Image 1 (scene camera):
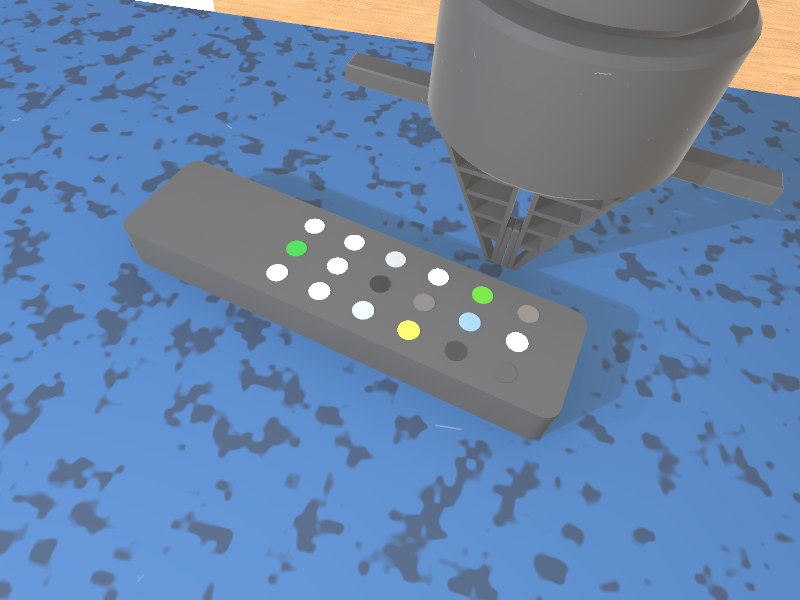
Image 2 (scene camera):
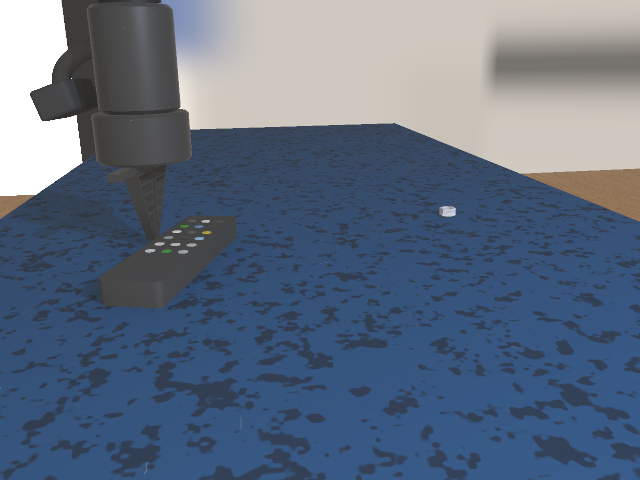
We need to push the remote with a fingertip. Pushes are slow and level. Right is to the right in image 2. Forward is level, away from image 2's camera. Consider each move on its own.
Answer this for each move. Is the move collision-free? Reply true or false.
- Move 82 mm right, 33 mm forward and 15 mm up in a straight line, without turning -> false
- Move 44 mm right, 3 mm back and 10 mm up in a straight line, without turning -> false
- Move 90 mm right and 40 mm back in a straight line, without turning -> false
